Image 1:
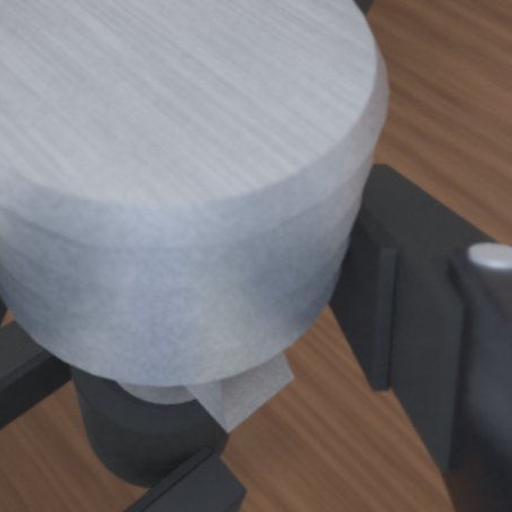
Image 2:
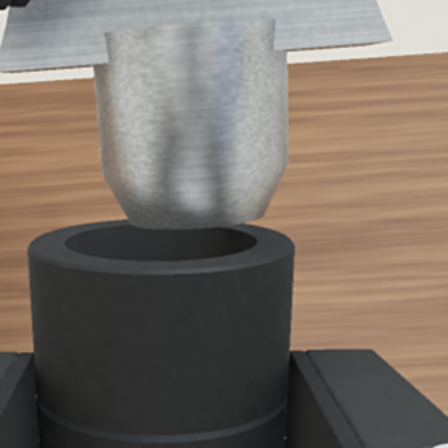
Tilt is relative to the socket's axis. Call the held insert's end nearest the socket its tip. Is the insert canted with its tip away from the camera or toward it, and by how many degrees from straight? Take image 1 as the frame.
Tip toward the camera, 4°
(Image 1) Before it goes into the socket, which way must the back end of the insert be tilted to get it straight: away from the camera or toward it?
The back end must be tilted 4° toward the camera.
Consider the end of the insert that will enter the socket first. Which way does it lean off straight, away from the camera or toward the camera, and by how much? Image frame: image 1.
Toward the camera, 4°
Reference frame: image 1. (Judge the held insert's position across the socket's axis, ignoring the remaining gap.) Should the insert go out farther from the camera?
Yes
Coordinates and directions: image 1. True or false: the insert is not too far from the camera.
True
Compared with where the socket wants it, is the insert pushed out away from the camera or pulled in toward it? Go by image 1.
Pulled in
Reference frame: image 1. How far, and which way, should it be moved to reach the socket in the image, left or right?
2 mm left
